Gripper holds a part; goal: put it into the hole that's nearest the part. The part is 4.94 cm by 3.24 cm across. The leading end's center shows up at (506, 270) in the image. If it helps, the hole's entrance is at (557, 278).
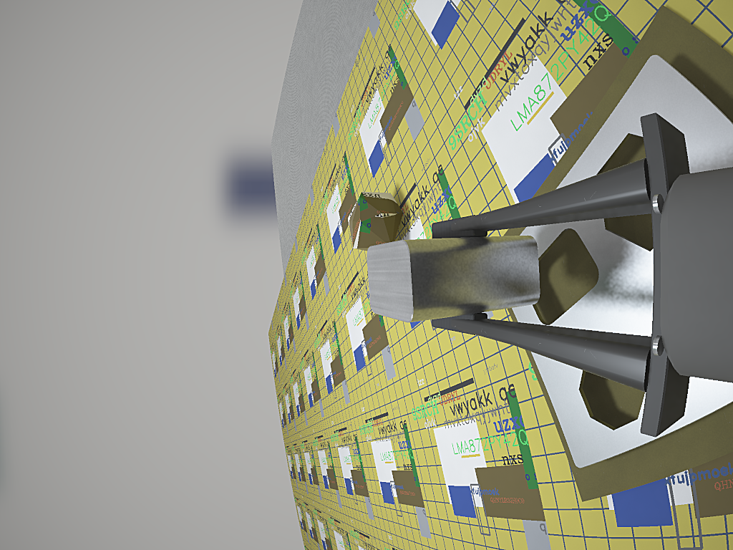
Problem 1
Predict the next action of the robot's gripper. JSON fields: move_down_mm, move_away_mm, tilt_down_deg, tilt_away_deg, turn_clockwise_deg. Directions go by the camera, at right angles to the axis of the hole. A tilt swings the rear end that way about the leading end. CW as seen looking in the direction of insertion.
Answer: {"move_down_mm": 6.0, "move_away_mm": -0.3, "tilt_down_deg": -2, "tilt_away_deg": -3, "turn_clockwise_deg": -35}

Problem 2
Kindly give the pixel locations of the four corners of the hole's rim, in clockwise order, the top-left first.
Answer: (570, 222), (603, 278), (544, 330), (519, 278)

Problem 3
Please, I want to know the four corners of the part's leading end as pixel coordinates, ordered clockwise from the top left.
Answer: (477, 241), (537, 234), (541, 305), (480, 299)

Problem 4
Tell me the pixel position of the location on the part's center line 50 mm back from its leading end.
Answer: (418, 278)

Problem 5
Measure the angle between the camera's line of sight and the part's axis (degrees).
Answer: 51.4°

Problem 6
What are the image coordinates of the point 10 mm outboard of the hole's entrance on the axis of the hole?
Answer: (546, 279)

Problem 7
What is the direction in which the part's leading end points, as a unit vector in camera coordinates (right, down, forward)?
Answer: [0.95, -0.07, 0.32]

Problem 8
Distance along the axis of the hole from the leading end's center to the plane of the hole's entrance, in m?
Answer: 0.039 m

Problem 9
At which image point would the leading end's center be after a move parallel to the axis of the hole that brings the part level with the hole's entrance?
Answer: (556, 267)

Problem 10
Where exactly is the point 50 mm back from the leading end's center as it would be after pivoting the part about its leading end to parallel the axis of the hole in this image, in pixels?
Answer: (421, 274)

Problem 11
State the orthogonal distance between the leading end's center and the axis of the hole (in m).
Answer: 0.006 m
